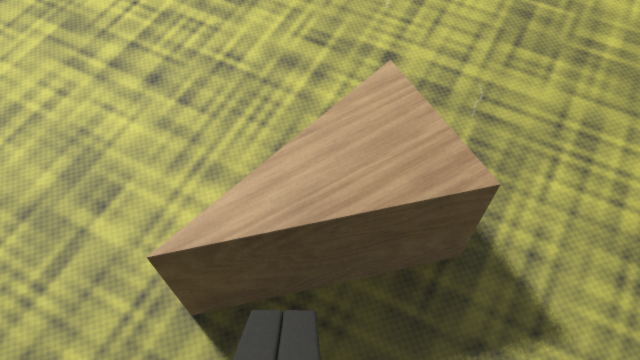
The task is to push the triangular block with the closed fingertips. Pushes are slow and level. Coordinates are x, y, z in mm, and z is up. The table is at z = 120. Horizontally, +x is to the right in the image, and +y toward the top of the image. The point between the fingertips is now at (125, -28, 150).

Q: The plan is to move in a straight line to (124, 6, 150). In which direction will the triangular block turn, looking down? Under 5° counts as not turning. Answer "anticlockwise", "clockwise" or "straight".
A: clockwise

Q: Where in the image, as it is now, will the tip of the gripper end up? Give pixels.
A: (282, 207)

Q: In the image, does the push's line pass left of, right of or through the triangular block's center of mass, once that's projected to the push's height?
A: Left of it

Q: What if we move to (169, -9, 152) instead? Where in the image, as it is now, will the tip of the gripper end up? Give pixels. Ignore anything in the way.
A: (462, 256)

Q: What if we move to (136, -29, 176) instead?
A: (332, 303)
